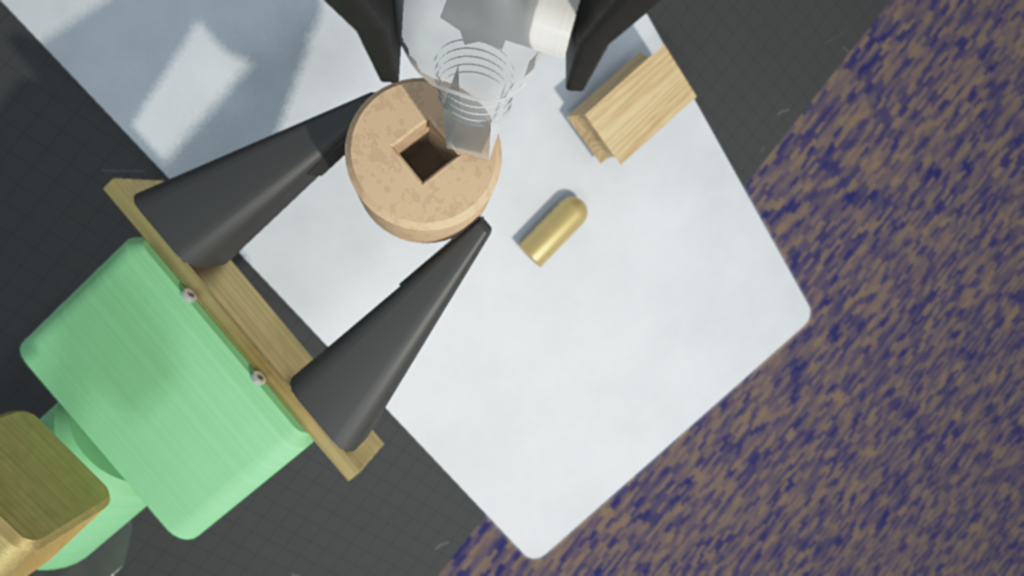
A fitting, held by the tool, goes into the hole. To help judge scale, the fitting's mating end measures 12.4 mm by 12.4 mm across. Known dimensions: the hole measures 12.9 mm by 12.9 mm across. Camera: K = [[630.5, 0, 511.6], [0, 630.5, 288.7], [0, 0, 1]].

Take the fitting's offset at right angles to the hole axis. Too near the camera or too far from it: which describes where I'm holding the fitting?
Too far from it.
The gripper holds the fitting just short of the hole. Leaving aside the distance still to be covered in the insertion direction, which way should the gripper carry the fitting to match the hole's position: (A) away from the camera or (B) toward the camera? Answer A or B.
B
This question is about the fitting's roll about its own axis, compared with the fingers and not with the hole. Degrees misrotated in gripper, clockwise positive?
+16°
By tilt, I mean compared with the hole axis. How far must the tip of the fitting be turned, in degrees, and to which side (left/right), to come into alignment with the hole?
5 degrees, left
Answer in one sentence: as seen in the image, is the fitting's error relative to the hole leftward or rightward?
Its error is rightward.
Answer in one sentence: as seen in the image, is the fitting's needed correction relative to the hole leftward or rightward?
Its needed correction is leftward.
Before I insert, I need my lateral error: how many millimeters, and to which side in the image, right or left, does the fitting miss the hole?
13.1 mm, right
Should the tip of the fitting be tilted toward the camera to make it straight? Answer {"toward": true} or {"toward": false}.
{"toward": false}
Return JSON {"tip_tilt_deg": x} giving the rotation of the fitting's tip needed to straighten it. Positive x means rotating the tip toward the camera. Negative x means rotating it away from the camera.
{"tip_tilt_deg": -7}
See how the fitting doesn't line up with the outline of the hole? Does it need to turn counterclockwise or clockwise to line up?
clockwise
